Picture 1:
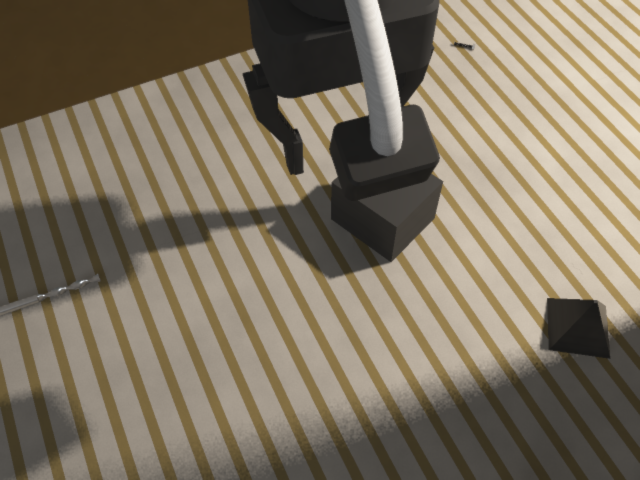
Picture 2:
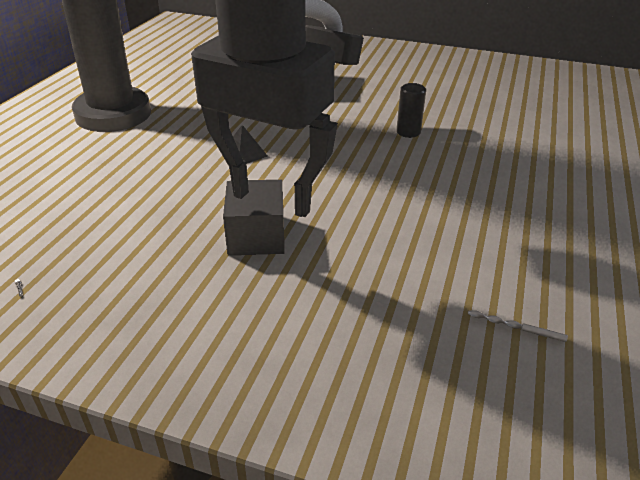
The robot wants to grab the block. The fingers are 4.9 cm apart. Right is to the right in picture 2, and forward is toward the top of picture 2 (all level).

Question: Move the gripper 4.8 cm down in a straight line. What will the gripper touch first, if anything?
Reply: The block
